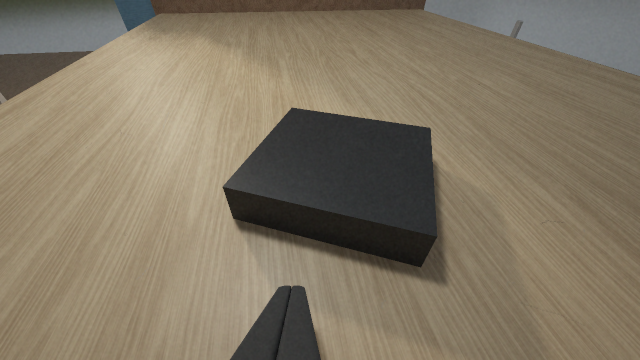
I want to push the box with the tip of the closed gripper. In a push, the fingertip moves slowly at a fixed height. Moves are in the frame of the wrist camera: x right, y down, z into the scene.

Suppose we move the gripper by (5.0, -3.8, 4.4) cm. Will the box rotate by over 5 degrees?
Yes.
